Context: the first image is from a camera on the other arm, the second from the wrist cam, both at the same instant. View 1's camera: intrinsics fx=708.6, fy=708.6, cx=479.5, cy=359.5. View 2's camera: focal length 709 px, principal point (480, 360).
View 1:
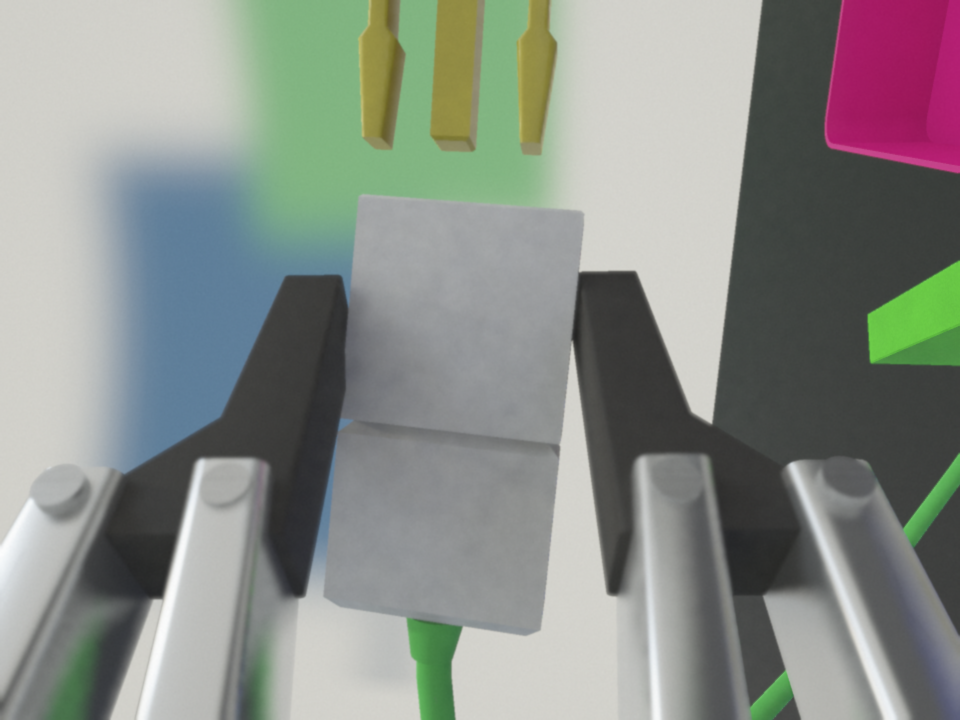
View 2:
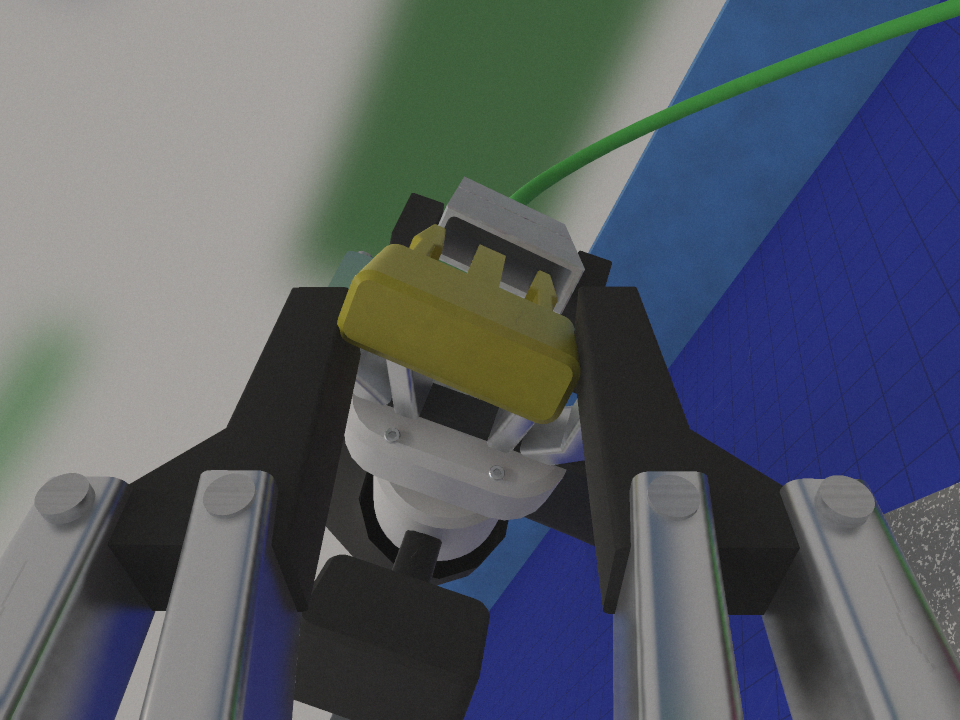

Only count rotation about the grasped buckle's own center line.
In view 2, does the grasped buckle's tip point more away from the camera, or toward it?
Away
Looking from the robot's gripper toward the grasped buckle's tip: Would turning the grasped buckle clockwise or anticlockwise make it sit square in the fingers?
Anticlockwise
